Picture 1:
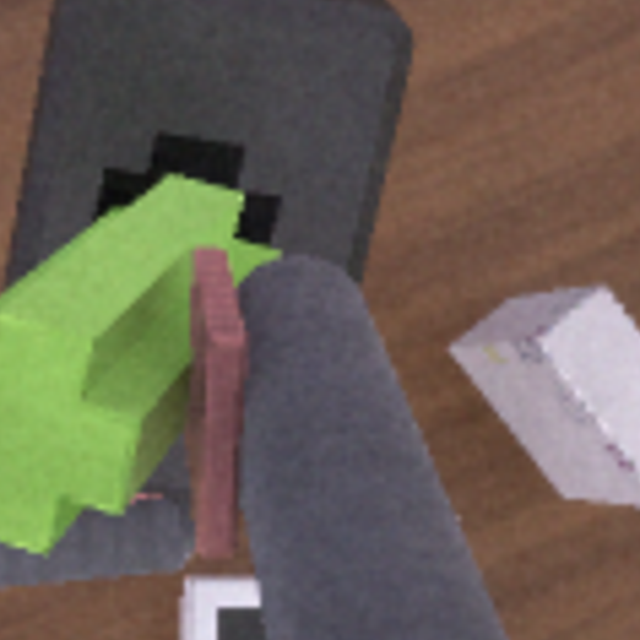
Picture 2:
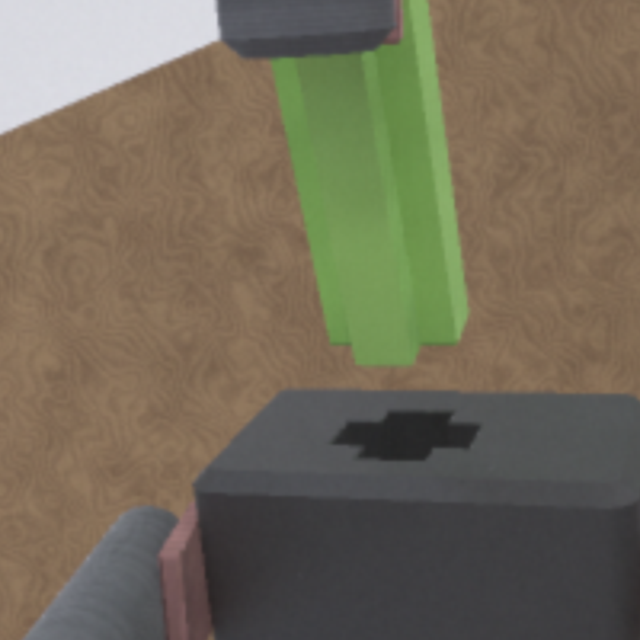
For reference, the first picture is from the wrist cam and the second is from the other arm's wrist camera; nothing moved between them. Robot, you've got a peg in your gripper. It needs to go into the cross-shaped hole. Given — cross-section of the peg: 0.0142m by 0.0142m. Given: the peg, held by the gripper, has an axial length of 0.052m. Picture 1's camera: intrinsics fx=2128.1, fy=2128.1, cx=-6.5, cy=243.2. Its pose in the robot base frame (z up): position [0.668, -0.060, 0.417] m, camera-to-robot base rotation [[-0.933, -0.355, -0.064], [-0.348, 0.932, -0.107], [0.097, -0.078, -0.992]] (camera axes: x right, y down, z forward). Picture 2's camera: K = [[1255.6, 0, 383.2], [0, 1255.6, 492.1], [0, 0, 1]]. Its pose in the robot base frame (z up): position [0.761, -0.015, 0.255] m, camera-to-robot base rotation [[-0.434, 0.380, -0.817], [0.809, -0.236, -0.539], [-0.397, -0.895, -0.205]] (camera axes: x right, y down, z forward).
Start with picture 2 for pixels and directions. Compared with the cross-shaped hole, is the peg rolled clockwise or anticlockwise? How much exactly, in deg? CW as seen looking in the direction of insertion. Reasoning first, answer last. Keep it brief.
Across its tip, its midline runs from [343, 333] to [459, 332]
Matched to the cross-shaped hole, that would run from [343, 334] to [459, 331]
So it's rolled about 2° clockwise
Final answer: clockwise, 2°

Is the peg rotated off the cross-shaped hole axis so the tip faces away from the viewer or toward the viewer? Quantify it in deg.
away, 14°

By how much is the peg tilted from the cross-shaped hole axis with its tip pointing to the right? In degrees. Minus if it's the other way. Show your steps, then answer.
Tip at [400, 333]
30 mm back along its center line: [354, 61]
If it were straight, that would be at [382, 43]
The difference has a component of 28.4 px to the left
At about 10.25 px/mm, that's 28.4 / 10.25 = 2.8 mm
Its rear end leans asin(2.8 / 30) = 5° that way, so its tip points to the right
Final answer: 5

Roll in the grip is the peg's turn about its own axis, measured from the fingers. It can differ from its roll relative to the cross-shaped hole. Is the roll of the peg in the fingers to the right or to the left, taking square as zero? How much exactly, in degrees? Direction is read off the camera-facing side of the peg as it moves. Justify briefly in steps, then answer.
Across its tip, its midline runs from [343, 333] to [459, 332]
Square in the fingers, that would run from [341, 339] to [460, 326]
So it's rolled about 11° to the left
Final answer: left, 11°

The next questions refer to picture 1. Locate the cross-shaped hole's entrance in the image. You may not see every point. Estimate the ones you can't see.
[184, 225]

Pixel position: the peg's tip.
[189, 263]

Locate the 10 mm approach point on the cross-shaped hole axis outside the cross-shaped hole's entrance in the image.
[189, 256]

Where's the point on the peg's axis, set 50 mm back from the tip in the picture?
[25, 429]

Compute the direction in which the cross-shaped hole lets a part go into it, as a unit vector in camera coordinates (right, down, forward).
[0.04, -0.28, 0.96]

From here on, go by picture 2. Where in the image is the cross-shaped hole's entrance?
[406, 433]

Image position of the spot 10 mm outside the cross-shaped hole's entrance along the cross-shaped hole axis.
[400, 348]

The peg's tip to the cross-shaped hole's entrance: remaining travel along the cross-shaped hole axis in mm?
11.7 mm

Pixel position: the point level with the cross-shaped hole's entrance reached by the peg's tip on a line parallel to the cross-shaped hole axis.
[406, 433]

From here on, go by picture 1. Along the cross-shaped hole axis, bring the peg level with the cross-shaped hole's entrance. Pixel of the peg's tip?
[183, 226]
